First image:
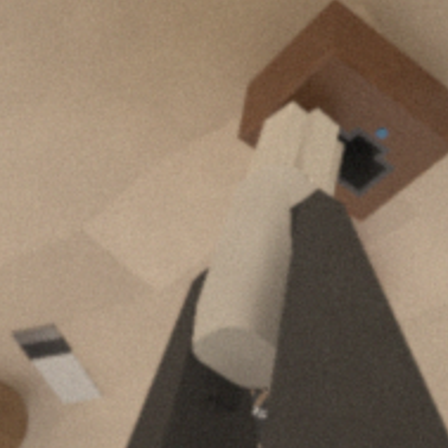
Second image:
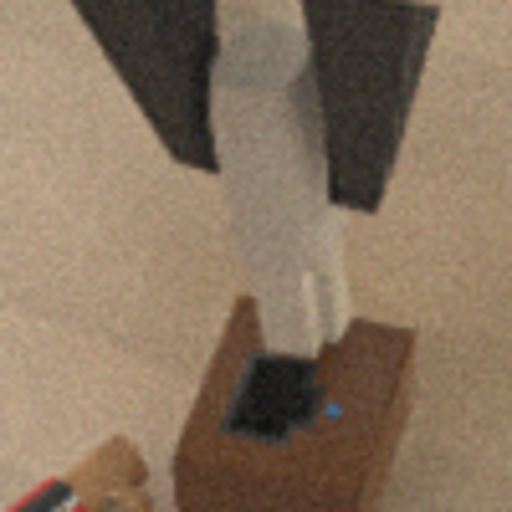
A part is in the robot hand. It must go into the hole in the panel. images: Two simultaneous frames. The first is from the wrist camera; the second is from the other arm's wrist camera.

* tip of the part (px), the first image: (304, 132)
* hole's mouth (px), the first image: (347, 161)
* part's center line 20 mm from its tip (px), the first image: (280, 223)
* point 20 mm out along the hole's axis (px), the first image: (346, 245)
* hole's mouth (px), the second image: (269, 398)
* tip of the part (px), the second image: (305, 324)
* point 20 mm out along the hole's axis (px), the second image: (267, 293)
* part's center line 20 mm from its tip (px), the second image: (287, 206)
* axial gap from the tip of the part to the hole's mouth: 2.9 mm
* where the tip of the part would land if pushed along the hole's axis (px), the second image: (305, 338)
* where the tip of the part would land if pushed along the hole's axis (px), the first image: (305, 121)

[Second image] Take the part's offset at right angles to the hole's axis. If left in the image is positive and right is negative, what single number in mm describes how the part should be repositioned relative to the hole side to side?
+4.7 mm

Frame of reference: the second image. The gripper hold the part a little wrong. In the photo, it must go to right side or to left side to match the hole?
Left side

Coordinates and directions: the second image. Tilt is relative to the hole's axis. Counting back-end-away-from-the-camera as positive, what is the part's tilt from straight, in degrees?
5 degrees

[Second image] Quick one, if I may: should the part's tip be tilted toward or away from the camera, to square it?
Away

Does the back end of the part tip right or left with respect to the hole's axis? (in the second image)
left

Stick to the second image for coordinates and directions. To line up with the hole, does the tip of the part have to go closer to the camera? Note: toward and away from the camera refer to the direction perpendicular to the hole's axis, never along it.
yes

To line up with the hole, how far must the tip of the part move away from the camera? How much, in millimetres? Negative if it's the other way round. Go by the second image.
-9.9

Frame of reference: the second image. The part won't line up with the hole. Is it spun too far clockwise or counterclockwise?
It's spun 4° too far clockwise.

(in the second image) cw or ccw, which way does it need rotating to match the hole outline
ccw

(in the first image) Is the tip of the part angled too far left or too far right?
Too far right

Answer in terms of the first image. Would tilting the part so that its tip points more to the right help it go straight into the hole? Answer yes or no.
no
